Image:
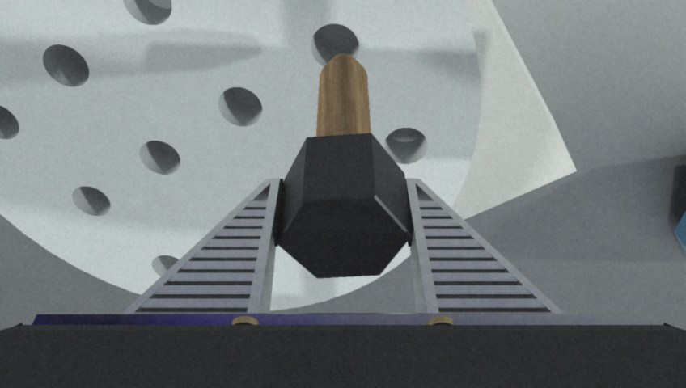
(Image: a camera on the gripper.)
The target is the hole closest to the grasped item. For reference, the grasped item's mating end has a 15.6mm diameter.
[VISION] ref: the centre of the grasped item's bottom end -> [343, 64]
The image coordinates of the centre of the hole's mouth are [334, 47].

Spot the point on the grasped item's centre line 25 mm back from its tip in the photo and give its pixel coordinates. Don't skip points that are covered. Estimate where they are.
[343, 106]
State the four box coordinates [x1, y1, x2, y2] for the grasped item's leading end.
[330, 53, 356, 75]
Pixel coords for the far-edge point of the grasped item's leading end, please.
[341, 75]
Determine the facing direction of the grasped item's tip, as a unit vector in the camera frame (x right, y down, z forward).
[0.00, -0.68, 0.73]
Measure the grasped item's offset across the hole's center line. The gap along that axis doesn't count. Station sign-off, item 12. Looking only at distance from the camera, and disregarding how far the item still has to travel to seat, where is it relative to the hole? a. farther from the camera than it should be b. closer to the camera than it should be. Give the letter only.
b
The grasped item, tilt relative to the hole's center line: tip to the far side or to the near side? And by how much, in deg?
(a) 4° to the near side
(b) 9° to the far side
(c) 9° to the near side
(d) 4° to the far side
a
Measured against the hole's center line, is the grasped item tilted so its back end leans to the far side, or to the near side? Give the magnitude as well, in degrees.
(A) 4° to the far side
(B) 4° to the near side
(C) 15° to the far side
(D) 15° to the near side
A
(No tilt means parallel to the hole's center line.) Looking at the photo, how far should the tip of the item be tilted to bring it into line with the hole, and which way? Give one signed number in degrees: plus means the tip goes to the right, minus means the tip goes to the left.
5°
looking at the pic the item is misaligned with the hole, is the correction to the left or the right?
to the left
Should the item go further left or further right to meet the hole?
left
